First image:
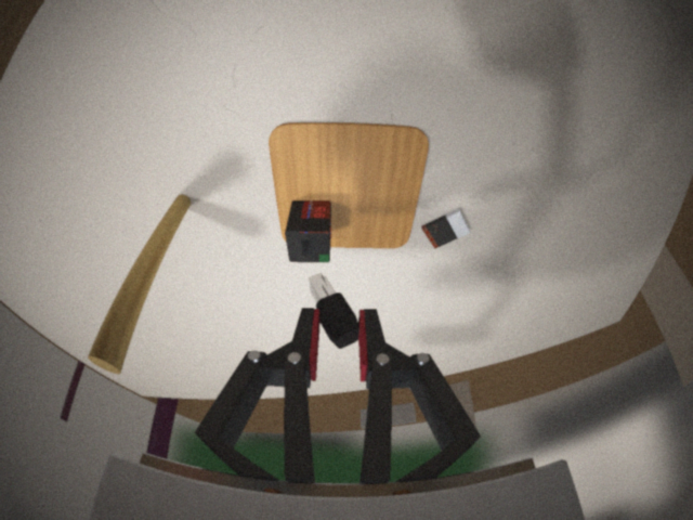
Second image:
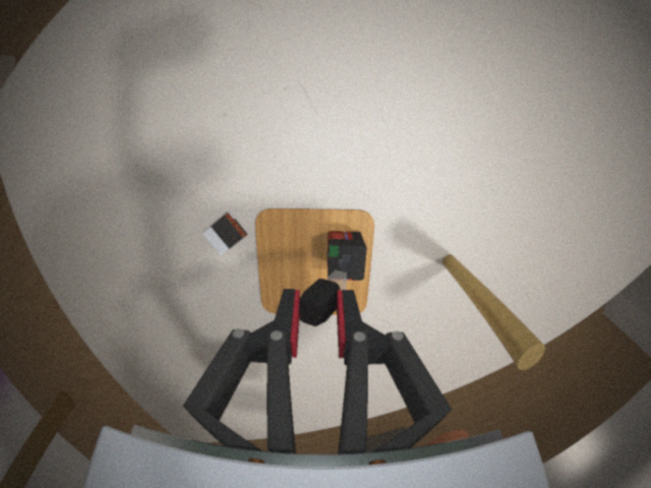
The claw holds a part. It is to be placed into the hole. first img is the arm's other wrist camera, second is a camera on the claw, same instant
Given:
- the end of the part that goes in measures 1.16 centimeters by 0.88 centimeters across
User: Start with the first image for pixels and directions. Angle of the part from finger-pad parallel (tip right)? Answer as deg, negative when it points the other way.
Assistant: -28

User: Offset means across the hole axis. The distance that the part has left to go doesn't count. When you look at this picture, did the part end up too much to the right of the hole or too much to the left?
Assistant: right

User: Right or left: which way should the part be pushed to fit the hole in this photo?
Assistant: It should be pushed to the left.

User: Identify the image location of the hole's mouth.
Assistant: (308, 248)

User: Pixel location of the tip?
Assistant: (315, 282)

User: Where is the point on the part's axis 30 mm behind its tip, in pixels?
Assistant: (343, 330)

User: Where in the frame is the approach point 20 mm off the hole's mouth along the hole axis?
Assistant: (304, 276)

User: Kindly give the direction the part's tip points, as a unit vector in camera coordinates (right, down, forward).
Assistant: [-0.47, -0.65, 0.59]

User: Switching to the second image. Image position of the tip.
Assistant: (340, 280)

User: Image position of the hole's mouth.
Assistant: (347, 263)

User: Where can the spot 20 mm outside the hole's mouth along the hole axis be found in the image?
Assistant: (350, 278)

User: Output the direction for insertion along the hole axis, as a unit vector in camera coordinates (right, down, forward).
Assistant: [-0.01, -0.36, 0.93]

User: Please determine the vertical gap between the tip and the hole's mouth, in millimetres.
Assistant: 23.0 mm

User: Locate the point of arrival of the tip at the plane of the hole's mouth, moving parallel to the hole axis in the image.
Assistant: (338, 262)

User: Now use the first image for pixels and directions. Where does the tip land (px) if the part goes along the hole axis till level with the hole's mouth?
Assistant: (318, 248)
